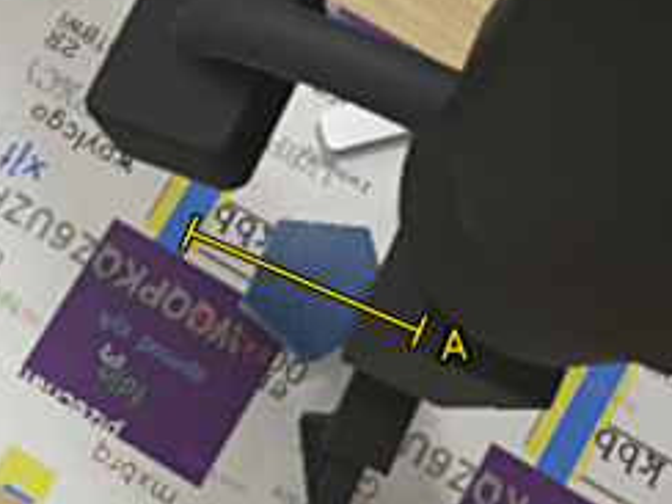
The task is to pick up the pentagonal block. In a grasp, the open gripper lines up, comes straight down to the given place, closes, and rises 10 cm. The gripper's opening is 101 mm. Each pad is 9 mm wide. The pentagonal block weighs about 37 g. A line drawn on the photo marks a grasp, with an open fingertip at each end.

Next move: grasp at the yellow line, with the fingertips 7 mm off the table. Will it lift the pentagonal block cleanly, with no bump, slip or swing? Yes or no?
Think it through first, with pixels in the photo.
Open fingertips: (190, 232) and (419, 331)
Way in: clear.
The fingers overlap it by 11 mm from their tips.
Width at the pads: 55 mm
Once gripped, the pads press on it head-on.
Weight: about 37 g
Center of mass: (315, 287), 3 mm horizontally from the middle of where it's gripped
The pads can hold that.
Answer: Yes
